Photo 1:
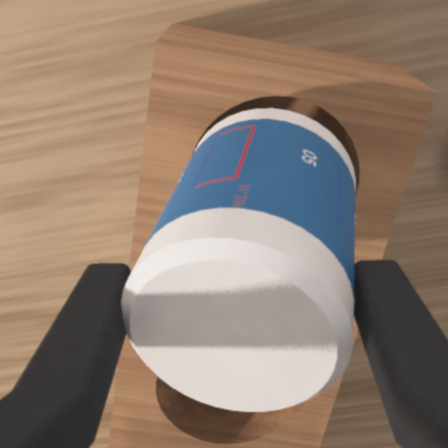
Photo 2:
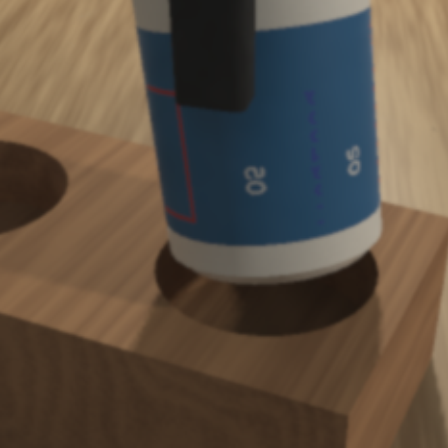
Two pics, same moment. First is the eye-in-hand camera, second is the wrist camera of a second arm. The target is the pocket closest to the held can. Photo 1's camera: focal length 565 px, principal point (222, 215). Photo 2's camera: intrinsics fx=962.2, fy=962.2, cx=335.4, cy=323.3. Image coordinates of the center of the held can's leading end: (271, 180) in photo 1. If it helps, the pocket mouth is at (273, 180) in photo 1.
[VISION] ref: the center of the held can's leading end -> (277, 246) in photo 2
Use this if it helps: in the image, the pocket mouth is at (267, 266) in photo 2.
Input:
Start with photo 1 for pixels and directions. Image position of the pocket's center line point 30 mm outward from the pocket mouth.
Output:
(284, 249)
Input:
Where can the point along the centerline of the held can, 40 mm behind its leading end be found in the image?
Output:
(235, 321)
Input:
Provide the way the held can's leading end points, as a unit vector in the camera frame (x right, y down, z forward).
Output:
[0.20, -0.55, 0.81]
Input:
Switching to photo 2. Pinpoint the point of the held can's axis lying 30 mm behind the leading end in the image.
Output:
(257, 52)
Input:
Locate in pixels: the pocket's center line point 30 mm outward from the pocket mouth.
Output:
(270, 90)
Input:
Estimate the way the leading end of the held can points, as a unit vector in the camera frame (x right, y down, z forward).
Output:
[0.07, 0.90, 0.44]
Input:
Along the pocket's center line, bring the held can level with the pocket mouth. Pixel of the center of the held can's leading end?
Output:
(277, 266)
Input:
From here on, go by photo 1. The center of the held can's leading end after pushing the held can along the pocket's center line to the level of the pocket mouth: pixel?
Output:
(270, 174)
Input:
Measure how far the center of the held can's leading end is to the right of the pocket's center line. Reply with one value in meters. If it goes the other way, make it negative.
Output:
-0.0004
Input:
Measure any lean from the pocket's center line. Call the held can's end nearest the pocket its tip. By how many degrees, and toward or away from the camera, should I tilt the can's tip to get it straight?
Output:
7 degrees, away from the camera.
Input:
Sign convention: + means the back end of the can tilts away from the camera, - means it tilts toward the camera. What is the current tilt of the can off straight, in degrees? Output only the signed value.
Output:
+7
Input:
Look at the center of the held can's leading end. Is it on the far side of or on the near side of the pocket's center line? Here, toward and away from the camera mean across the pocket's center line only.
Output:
near side
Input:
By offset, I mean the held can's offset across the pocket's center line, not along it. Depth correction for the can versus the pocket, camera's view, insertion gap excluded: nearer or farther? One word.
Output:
farther
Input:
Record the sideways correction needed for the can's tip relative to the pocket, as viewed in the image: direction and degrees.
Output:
Left, 12°
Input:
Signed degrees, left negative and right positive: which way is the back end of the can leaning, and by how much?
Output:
-12°
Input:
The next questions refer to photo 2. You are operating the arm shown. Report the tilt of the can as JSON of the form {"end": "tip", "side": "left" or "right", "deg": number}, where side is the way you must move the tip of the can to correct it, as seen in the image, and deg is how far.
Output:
{"end": "tip", "side": "left", "deg": 7}
